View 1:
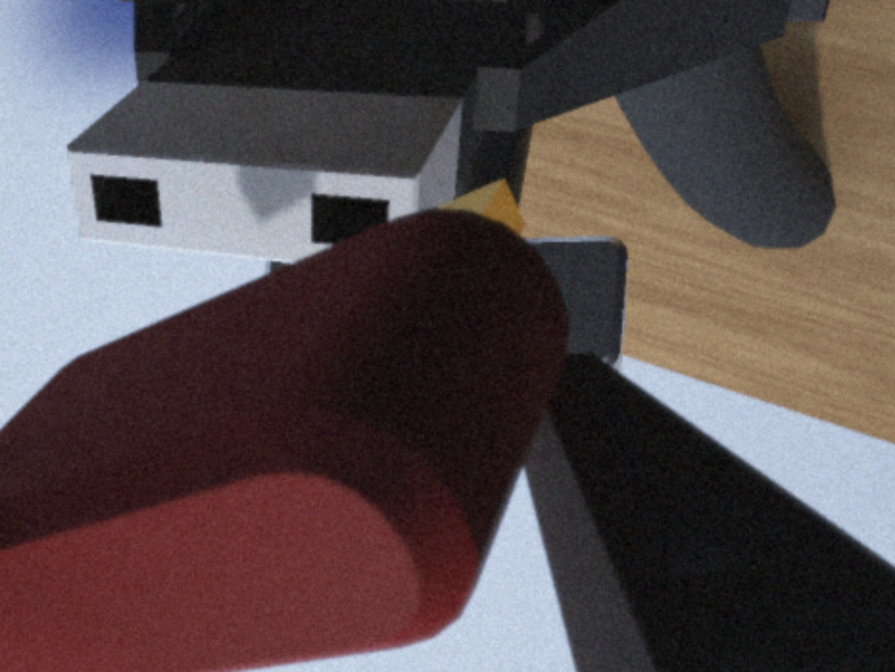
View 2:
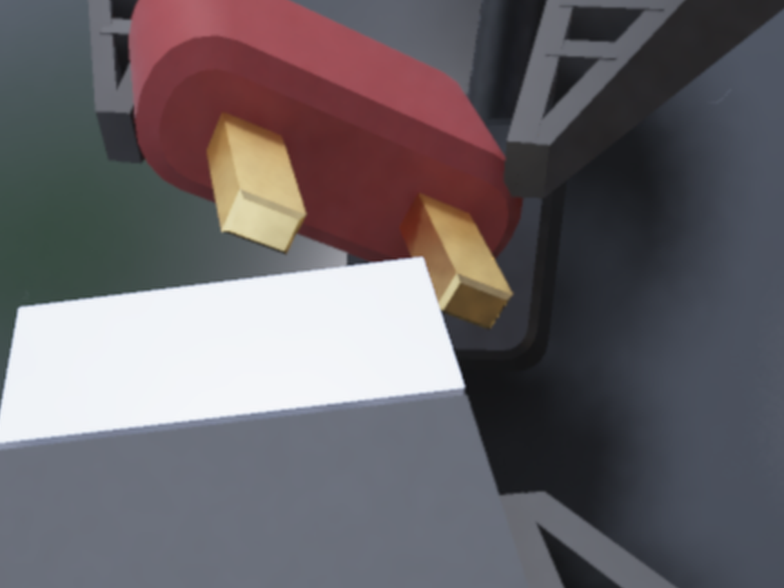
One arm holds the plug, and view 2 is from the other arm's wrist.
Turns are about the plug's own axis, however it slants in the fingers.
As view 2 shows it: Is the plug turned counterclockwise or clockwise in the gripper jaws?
clockwise

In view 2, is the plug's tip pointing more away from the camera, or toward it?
toward
